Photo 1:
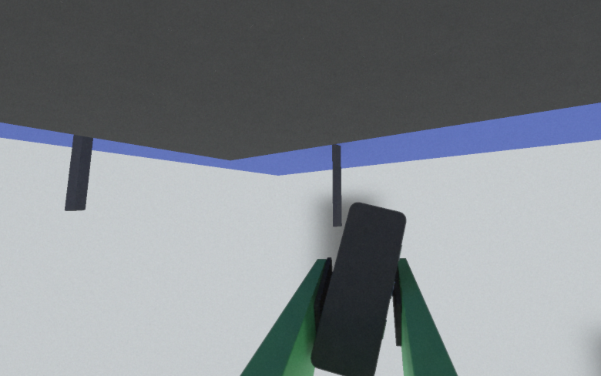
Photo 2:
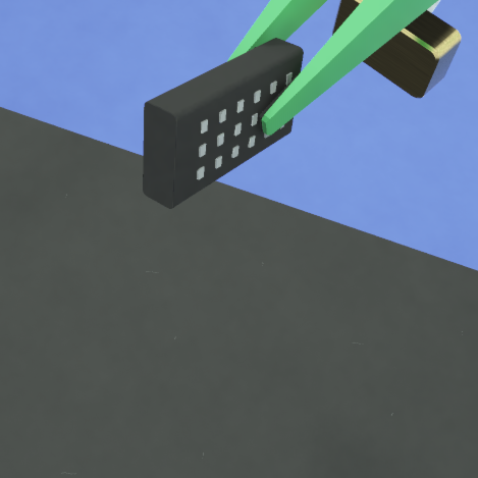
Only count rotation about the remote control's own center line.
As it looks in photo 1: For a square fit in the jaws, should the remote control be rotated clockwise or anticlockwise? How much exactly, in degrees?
14 deg anticlockwise
